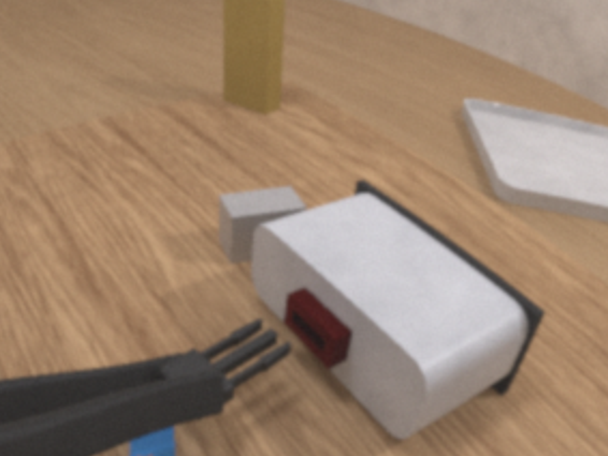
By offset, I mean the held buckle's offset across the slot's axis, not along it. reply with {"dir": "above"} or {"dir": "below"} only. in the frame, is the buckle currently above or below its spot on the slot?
{"dir": "above"}
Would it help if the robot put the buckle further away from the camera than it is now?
No
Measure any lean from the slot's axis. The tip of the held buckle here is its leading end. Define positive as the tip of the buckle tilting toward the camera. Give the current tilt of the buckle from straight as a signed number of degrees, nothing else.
-4
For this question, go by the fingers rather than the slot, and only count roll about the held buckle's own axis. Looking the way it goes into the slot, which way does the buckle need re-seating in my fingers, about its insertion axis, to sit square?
Counterclockwise
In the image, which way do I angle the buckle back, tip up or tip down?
Tip down
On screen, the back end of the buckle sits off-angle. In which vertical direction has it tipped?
Down
